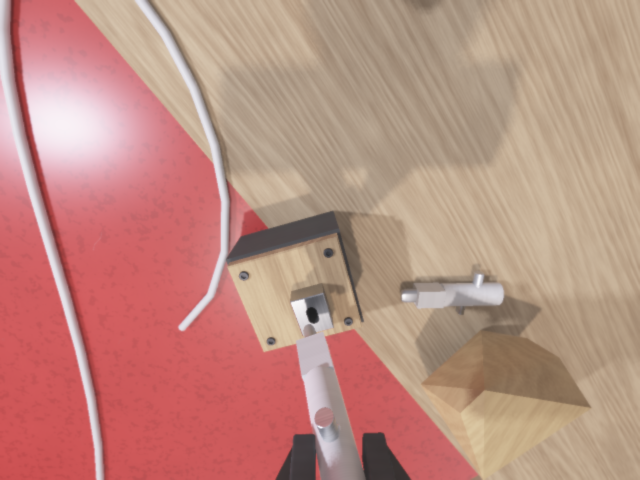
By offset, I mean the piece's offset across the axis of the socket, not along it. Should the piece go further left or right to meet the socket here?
right
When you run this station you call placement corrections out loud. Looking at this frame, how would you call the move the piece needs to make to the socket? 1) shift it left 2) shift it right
2
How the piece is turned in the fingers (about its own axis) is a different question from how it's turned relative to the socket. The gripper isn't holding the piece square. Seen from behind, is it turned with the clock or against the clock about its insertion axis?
It's turned against the clock.
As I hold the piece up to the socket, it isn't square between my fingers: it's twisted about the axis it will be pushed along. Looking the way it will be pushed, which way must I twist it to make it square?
Clockwise
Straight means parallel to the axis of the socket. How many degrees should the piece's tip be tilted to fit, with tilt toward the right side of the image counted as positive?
9°
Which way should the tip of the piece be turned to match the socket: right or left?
Right
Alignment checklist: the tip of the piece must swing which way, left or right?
right
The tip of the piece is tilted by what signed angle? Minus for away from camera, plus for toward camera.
+8°
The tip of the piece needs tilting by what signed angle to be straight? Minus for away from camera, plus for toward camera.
-8°
